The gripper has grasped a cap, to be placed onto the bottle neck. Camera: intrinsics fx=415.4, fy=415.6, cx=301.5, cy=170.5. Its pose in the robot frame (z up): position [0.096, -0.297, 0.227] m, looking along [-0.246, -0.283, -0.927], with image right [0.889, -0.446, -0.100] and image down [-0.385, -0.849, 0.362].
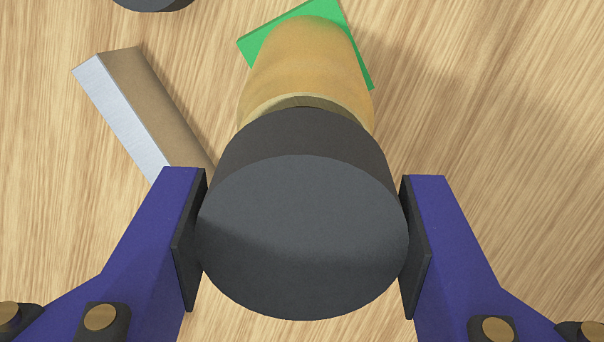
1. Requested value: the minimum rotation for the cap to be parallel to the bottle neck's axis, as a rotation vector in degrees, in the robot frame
[0, 0, 0]
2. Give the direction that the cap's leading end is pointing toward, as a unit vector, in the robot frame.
[0.00, 0.18, -0.98]
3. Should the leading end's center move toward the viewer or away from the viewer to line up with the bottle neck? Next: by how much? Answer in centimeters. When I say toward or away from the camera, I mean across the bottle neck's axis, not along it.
Toward, 0.06 cm
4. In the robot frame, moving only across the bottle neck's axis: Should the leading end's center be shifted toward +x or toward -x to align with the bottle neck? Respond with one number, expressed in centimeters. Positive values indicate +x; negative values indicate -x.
0.03
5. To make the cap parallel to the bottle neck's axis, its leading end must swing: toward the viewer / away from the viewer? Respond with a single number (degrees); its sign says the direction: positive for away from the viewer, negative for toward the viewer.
0
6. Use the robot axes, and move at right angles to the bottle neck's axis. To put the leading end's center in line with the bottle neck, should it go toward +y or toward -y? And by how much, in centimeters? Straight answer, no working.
+y, 0.06 cm
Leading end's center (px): [303, 188]
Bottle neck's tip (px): [303, 160]
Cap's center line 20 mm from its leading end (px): [301, 235]
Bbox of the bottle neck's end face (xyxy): [236, 96, 372, 215]
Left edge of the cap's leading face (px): [216, 185]
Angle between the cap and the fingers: 6°
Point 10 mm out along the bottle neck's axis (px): [303, 177]
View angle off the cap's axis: 33°
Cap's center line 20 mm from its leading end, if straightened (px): [301, 235]
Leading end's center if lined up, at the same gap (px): [303, 186]
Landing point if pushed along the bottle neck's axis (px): [303, 162]
